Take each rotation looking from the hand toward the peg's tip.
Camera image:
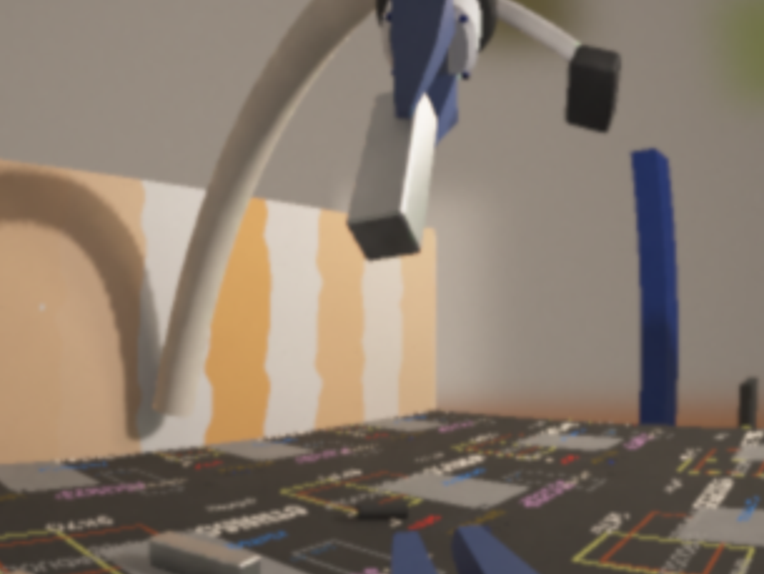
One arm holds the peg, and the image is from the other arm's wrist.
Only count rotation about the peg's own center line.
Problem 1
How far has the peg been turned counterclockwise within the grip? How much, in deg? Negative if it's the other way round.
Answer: -17
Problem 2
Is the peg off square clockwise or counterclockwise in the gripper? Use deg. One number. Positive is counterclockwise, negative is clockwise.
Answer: -17
